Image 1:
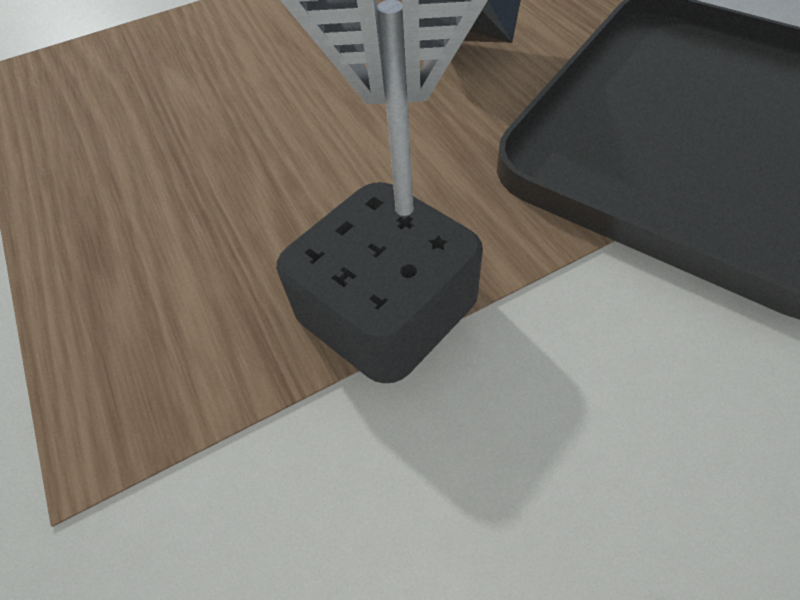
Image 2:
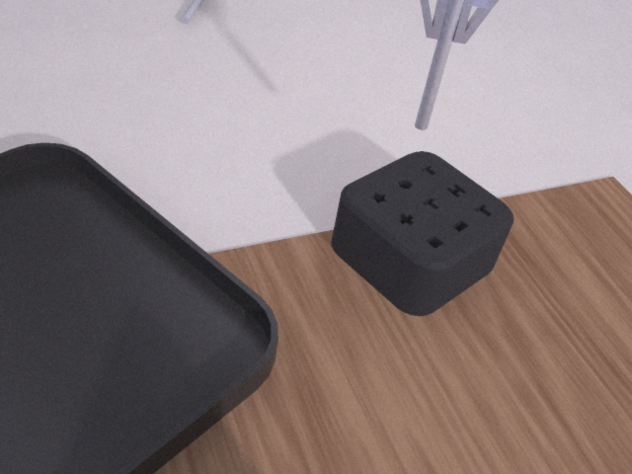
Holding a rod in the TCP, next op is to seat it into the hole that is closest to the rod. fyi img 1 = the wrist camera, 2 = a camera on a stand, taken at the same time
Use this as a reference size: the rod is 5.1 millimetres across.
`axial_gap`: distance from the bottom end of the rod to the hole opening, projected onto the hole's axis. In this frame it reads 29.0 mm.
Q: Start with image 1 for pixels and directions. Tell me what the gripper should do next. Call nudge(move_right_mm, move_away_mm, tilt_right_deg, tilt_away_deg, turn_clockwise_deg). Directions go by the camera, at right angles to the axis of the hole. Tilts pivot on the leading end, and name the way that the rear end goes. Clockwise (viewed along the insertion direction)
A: nudge(-0.1, 0.0, 0, 0, 0)
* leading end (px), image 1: (404, 209)
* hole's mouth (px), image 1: (408, 270)
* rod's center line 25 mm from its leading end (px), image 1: (399, 137)
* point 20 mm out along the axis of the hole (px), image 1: (405, 230)
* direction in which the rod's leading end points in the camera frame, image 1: [0.05, 0.55, 0.83]
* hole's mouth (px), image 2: (405, 184)
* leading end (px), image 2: (421, 126)
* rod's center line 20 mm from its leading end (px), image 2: (433, 81)
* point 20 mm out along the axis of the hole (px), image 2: (415, 145)
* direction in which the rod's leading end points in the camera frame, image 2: [-0.13, 0.71, 0.69]
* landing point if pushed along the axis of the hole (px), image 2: (404, 183)
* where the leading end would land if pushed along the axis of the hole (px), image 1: (408, 271)

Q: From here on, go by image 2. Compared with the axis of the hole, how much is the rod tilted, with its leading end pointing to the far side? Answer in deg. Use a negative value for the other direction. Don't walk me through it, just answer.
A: 0
